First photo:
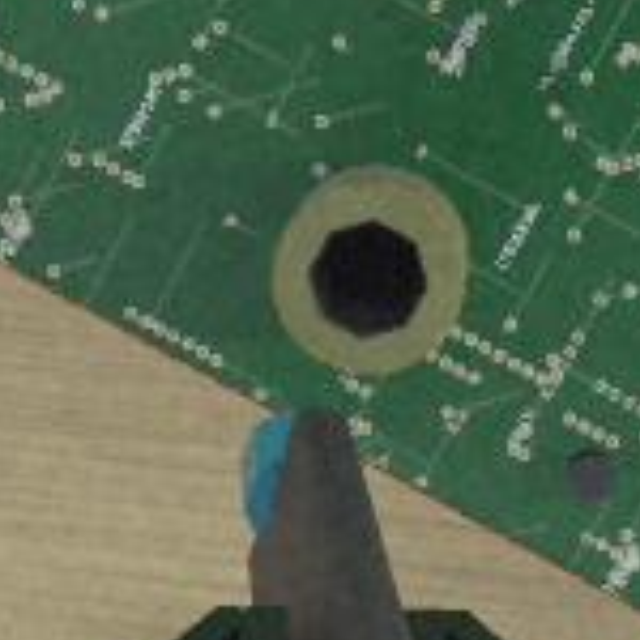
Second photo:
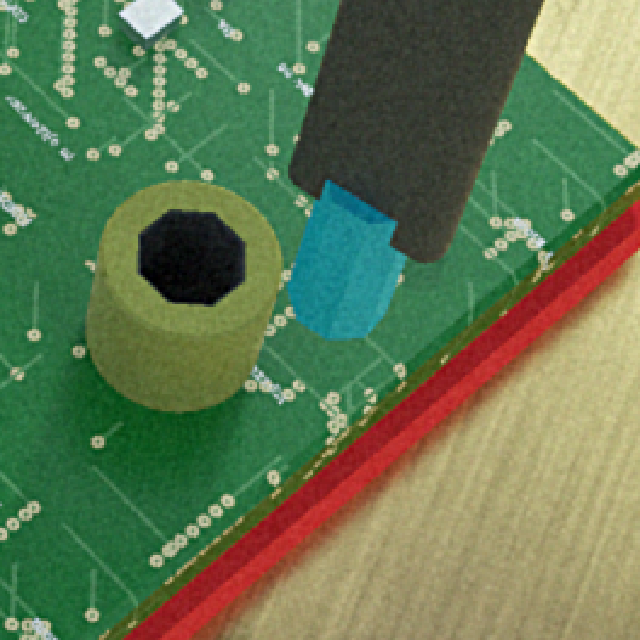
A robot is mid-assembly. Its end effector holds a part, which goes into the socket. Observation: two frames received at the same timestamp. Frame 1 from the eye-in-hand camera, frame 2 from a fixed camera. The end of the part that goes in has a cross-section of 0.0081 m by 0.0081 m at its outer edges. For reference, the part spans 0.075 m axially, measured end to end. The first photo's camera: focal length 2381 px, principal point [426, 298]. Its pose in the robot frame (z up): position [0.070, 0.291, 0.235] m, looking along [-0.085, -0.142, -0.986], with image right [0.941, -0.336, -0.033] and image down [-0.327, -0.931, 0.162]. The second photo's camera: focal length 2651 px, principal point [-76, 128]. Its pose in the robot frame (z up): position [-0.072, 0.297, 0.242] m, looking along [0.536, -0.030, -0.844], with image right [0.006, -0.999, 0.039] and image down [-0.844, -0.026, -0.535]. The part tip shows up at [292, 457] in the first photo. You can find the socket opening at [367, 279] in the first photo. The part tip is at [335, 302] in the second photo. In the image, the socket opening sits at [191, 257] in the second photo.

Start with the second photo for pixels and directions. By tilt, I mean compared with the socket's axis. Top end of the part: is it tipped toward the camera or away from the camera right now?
away

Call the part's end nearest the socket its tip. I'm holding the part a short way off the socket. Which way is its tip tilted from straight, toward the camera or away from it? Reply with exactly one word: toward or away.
toward

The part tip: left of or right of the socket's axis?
Right

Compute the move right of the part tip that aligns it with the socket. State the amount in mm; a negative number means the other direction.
-13

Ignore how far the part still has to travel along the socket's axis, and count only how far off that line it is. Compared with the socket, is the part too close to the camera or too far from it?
Too close

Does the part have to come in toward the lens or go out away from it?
out

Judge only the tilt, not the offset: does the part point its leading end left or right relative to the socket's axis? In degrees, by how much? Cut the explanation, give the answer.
0°

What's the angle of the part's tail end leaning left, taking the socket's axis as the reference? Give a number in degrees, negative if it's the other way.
0

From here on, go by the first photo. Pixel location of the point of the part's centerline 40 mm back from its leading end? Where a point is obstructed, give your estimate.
[316, 593]

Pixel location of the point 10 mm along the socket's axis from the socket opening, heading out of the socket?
[360, 298]

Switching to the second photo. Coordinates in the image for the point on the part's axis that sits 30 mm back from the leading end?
[413, 77]

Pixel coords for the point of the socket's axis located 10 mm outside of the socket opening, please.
[205, 201]

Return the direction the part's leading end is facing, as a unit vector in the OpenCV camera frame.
[-0.08, 0.63, 0.77]

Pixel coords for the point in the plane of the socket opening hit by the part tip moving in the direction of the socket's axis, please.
[316, 357]

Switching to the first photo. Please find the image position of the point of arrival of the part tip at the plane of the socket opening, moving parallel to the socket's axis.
[302, 431]
